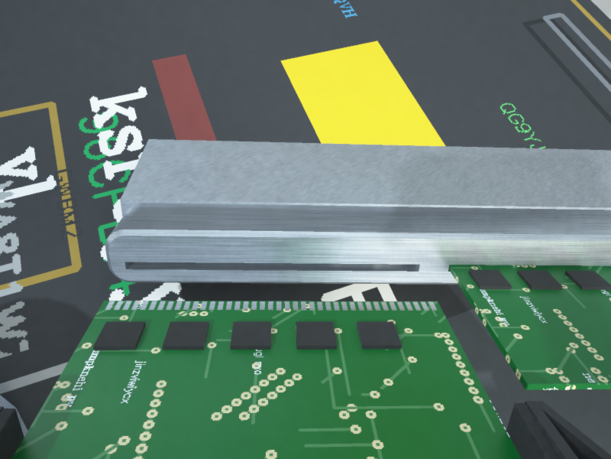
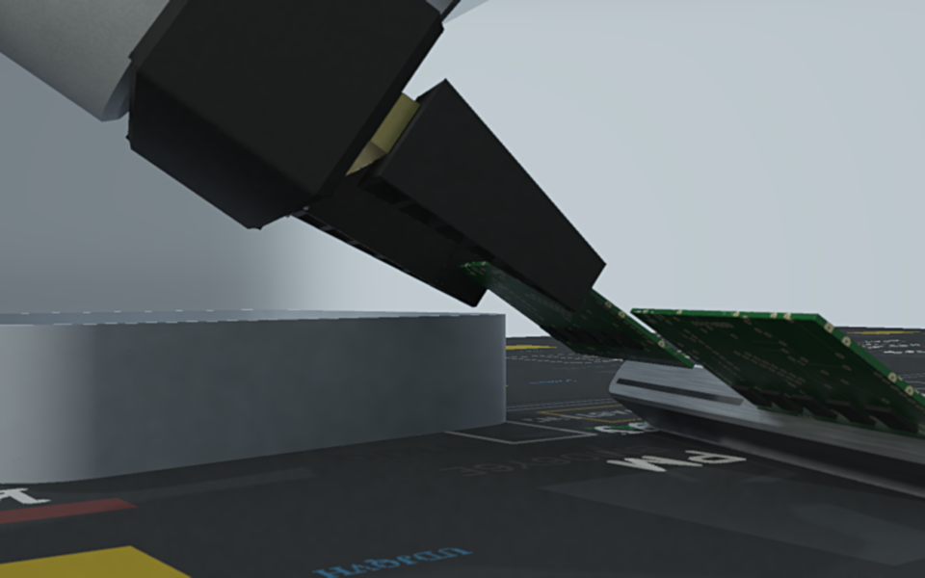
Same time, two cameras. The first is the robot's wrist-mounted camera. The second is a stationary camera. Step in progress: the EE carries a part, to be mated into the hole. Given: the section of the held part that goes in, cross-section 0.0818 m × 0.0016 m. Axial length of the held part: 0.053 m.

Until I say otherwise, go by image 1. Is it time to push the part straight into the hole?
Yes. It's lined up and straight, so guide it straight in.
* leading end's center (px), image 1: (274, 303)
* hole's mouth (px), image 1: (275, 266)
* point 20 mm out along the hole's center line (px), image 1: (274, 308)
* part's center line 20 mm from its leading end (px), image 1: (273, 357)
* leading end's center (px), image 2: (629, 358)
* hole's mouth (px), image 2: (672, 390)
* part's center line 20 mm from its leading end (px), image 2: (581, 323)
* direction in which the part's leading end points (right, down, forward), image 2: [0.79, 0.57, 0.24]
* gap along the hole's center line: 18 mm
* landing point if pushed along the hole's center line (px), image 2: (672, 390)
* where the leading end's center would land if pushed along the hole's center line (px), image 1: (274, 266)
